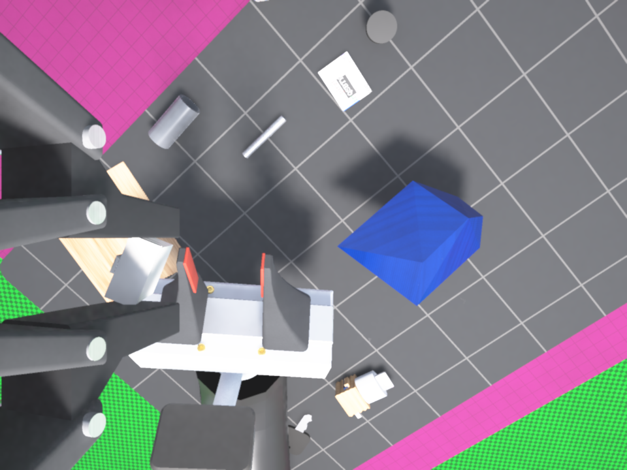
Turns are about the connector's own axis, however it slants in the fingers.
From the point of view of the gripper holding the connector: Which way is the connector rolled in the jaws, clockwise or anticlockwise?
clockwise
